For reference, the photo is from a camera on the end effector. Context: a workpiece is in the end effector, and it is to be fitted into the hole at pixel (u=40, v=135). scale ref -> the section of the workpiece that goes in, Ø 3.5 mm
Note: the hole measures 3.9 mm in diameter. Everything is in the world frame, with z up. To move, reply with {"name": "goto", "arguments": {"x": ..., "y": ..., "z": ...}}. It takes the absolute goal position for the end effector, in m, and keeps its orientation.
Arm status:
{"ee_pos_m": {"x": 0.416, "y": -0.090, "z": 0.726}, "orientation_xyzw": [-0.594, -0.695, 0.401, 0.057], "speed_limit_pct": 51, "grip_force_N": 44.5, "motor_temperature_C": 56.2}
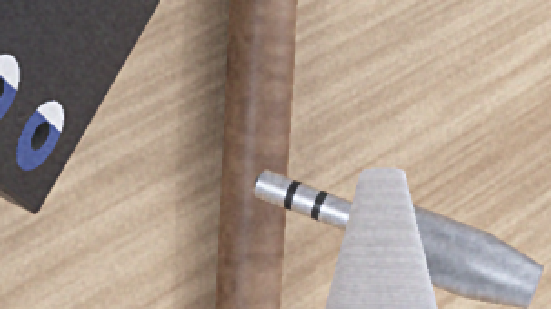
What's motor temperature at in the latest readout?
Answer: 56.2 C
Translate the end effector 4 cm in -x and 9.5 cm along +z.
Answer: {"name": "goto", "arguments": {"x": 0.376, "y": -0.090, "z": 0.821}}
